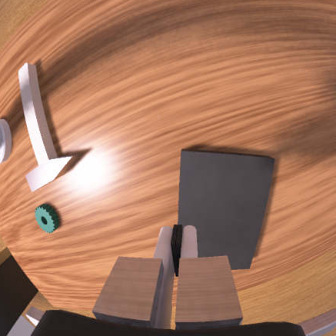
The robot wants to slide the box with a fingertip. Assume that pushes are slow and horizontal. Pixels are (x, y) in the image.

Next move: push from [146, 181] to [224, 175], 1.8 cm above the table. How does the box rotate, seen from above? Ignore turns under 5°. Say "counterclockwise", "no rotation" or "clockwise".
clockwise
